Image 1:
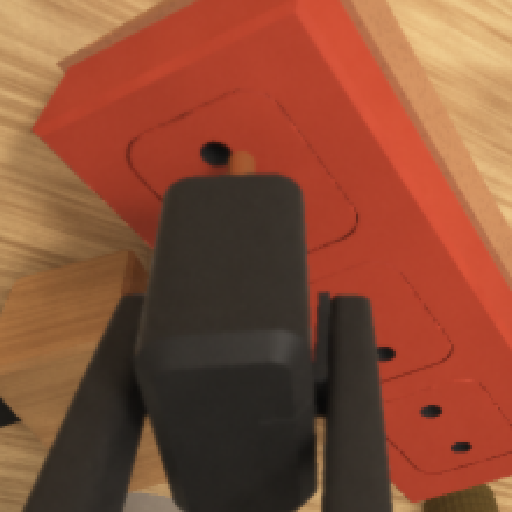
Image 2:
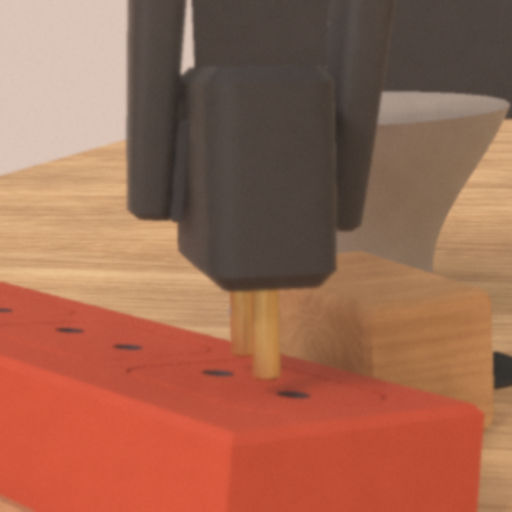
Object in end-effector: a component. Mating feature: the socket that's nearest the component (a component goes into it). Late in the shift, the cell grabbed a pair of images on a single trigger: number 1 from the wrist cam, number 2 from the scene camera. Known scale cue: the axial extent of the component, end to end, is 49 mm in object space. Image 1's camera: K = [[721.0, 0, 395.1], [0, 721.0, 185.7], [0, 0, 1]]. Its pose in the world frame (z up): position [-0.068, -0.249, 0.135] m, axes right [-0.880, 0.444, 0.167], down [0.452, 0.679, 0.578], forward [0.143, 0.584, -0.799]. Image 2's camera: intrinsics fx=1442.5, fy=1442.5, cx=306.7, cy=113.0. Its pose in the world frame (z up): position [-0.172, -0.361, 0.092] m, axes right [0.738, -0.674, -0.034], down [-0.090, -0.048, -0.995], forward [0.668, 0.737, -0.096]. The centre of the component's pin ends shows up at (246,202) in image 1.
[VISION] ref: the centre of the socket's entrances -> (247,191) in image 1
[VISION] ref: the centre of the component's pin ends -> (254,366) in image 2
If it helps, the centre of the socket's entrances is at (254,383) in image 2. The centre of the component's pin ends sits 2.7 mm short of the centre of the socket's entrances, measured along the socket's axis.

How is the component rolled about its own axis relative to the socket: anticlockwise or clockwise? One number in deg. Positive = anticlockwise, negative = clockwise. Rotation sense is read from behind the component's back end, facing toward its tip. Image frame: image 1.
-29

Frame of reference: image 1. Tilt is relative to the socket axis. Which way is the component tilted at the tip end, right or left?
Left

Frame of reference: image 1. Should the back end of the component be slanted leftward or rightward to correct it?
It should be slanted leftward.

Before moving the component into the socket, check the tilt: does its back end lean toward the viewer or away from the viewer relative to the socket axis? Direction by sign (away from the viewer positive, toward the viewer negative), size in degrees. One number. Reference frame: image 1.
-2

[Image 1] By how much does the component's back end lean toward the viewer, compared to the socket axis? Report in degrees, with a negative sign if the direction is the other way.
2
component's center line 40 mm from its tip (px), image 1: (238,391)
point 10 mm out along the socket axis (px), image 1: (240,228)
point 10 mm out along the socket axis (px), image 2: (259,322)
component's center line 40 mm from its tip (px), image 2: (250,121)
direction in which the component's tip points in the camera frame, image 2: [0.02, 1.00, 0.03]
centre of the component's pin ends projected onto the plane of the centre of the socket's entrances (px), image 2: (253,383)
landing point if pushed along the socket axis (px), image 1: (248,192)

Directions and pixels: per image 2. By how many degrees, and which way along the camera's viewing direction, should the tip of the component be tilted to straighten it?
2° toward the camera

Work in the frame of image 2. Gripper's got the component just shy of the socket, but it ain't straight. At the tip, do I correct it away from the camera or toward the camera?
Toward
